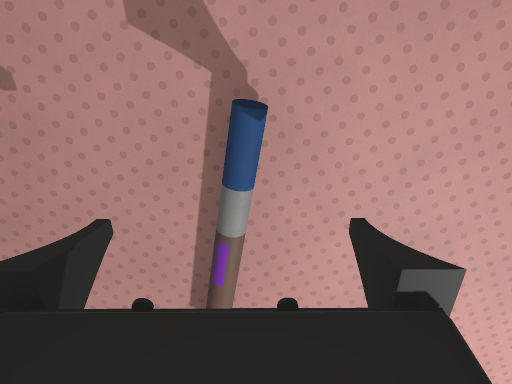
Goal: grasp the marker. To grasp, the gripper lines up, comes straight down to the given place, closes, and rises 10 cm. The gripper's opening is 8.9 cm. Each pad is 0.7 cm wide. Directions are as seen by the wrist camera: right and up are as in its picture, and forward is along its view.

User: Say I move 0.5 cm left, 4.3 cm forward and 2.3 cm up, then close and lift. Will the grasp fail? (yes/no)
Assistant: no

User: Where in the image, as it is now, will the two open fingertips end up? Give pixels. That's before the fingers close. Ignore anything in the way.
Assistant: [137, 172] and [315, 171]

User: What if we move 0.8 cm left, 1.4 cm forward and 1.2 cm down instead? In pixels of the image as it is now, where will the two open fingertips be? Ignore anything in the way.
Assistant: [106, 250] and [320, 249]

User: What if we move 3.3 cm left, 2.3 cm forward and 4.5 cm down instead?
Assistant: [60, 321] and [261, 320]
